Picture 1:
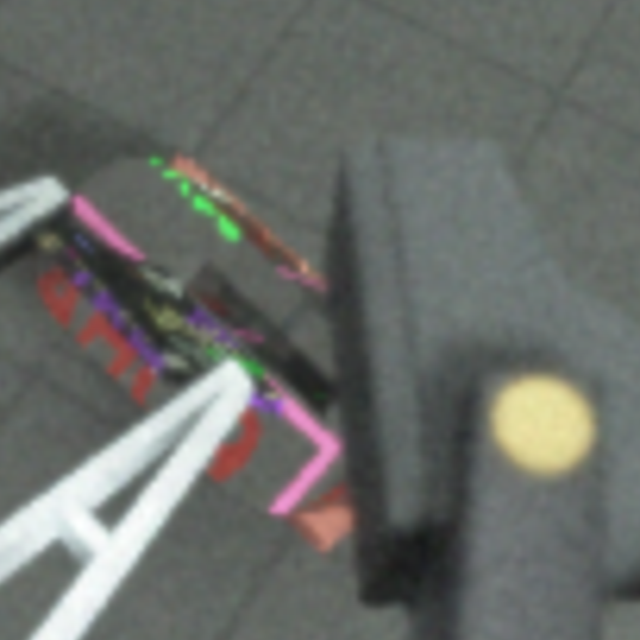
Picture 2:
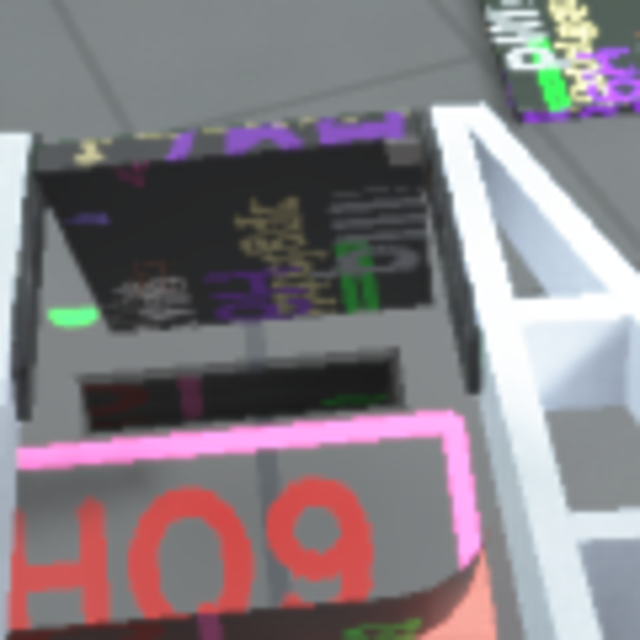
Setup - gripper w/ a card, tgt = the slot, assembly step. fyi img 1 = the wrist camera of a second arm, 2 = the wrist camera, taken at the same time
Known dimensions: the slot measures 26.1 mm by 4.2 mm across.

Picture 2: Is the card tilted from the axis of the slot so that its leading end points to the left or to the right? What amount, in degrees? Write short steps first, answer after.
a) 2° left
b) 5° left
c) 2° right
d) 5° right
Leading end at (270, 307)
30 mm back along its center line: (227, 153)
If it were straight, that would be at (266, 150)
The difference has a component of 39.3 px to the left
At about 16.01 px/mm, that's 39.3 / 16.01 = 2.5 mm
Its rear end leans asin(2.5 / 30) = 5° that way, so its leading end points to the right
=> d

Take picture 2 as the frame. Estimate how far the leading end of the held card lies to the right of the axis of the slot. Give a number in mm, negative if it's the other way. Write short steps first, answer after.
Leading end at (270, 307), slot at (237, 393)
Gap along the axis ≈ 21.2 mm
Pushed straight in, it lands at (273, 392)
Its miss has a component of 36.0 px to the right
Scale that way ≈ 12.12 px/mm
Offset = 36.0 / 12.12 = 3.0 mm
=> 3.0

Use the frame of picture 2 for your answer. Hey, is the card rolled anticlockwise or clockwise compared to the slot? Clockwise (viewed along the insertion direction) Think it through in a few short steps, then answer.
Across its leading end, its midline runs from (111, 321) to (432, 293)
Matched to the slot, that would run from (111, 326) to (432, 289)
So it's rolled about 2° clockwise
=> Clockwise

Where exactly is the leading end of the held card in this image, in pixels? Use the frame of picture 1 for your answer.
(219, 339)

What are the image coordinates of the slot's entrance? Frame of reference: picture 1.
(259, 337)

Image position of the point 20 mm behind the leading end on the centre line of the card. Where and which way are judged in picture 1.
(146, 313)

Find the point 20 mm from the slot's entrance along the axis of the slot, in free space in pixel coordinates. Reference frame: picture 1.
(206, 323)

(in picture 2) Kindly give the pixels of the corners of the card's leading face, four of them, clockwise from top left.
(110, 308), (431, 280), (434, 307), (111, 335)

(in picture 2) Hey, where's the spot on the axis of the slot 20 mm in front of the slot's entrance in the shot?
(231, 314)

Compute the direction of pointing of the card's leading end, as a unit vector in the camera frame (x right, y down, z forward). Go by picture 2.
[0.13, 0.44, 0.89]

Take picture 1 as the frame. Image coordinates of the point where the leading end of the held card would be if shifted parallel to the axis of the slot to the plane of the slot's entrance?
(274, 353)

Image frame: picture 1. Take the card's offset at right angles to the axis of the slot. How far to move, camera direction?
2.6 mm away from the camera.
